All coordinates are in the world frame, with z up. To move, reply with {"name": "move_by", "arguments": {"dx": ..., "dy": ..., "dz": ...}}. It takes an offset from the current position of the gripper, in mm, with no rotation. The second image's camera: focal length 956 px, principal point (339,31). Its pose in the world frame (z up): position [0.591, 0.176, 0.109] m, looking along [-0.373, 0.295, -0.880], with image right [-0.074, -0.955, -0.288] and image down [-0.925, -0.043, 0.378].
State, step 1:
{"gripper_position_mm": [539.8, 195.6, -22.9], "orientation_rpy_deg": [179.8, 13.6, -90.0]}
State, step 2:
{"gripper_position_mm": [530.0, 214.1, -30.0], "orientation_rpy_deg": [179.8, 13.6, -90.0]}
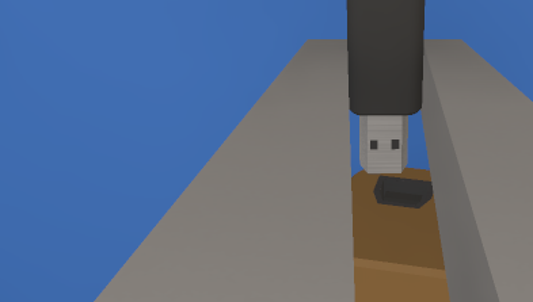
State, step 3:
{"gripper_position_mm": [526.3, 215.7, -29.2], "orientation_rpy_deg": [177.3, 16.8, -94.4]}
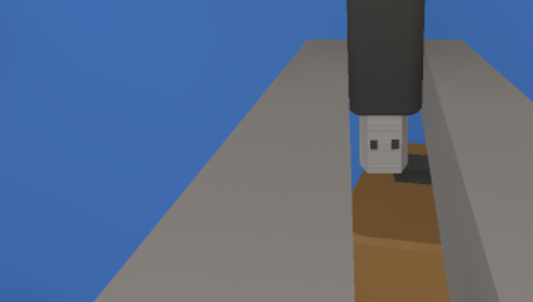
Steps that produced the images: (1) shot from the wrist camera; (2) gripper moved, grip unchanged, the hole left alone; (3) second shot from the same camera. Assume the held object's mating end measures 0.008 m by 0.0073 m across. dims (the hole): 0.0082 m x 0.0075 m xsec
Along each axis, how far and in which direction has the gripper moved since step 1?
[-13.5, 20.1, -6.3]

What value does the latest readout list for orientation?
[177.3, 16.8, -94.4]

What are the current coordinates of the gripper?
[526.3, 215.7, -29.2]
